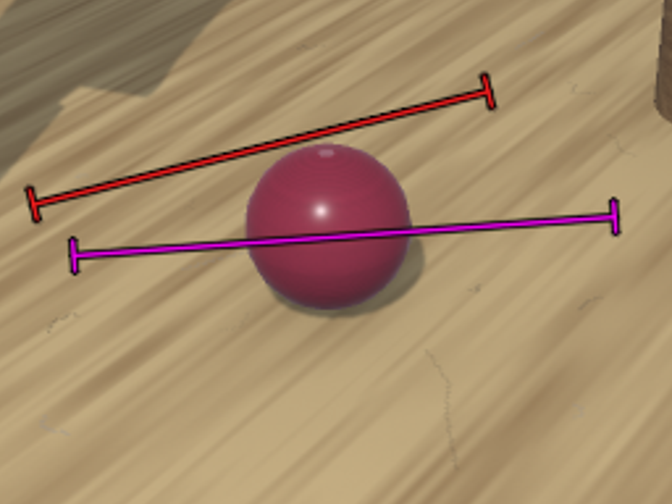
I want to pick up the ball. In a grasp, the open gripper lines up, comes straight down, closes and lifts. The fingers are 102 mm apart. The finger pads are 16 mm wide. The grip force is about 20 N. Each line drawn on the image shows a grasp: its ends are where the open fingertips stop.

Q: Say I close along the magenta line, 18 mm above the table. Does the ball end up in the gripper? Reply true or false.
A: true
